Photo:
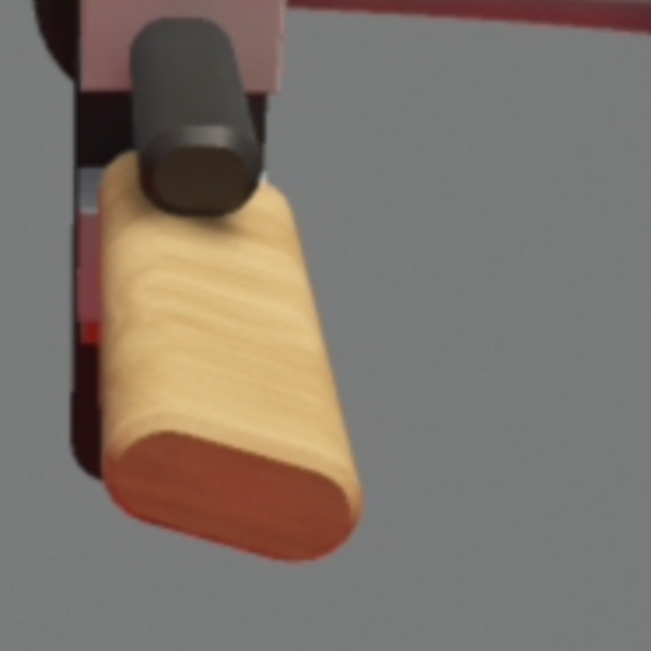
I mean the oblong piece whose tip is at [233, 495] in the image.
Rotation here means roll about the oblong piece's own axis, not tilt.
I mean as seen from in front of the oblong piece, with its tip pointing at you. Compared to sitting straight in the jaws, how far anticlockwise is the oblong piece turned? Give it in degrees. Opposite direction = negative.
-17.6
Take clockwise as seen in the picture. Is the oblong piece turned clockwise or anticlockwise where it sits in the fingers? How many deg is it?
17.6 deg clockwise
